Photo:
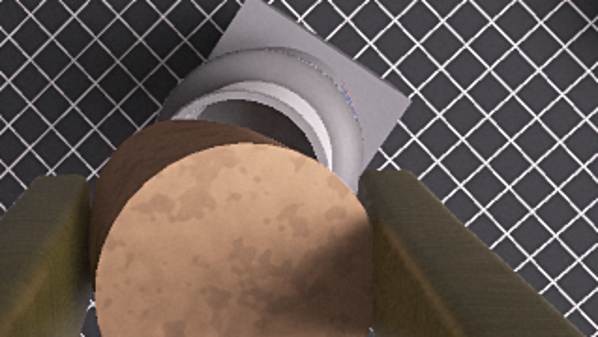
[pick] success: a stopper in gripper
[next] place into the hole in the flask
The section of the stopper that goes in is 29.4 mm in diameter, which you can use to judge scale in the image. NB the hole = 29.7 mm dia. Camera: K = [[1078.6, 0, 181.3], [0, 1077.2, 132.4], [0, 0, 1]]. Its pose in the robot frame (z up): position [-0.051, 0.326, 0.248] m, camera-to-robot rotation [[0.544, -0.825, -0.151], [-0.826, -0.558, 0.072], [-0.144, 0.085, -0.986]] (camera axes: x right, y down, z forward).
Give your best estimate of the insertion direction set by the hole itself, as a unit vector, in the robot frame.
[0.00, 0.00, -1.00]
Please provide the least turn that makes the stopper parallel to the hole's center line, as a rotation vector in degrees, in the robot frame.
[-18, -6, 0]
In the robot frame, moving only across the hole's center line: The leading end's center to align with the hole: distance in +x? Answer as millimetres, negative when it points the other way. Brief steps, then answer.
Move right ≈ 3.5 mm, along [0.55, -0.84, 0.00]
Move down in the image ≈ 2.4 mm, along [-0.84, -0.55, 0.00]
x: 3.5 × 0.55 + 2.4 × -0.84 = -0.1 mm
Final answer: -0.1
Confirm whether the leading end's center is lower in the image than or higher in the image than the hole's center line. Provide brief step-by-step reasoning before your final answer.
Leading end at (181, 206), hole at (236, 181)
Gap along the axis ≈ 45.0 mm
Pushed straight in, it lands at (217, 168)
Its miss has a component of 13.4 px up in the image
Scale that way ≈ 5.54 px/mm
Offset = 13.4 / 5.54 = 2.4 mm
Final answer: higher
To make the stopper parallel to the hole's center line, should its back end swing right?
no
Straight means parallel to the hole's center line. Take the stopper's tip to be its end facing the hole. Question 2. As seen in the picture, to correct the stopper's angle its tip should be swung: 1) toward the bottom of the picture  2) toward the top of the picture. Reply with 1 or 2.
1
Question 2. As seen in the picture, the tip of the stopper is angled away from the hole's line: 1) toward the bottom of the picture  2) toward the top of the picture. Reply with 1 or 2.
2
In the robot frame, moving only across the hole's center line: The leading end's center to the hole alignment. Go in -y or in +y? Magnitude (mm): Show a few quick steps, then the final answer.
Move right ≈ 3.5 mm, along [0.55, -0.84, 0.00]
Move down in the image ≈ 2.4 mm, along [-0.84, -0.55, 0.00]
y: 3.5 × -0.84 + 2.4 × -0.55 = -4.3 mm
Final answer: -y, 4.3 mm
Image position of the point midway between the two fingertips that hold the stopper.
(223, 234)
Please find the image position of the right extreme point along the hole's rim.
(320, 183)
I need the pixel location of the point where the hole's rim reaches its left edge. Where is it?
(155, 180)
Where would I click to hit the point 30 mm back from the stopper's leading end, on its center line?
(229, 271)
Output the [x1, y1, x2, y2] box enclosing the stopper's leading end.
[93, 119, 267, 291]
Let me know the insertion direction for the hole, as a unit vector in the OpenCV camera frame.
[0.14, -0.09, 0.99]
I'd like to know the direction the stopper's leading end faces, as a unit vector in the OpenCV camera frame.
[-0.18, -0.18, 0.97]
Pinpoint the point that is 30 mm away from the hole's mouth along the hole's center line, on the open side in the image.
(218, 207)
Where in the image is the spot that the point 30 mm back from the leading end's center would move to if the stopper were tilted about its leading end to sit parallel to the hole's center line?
(142, 248)
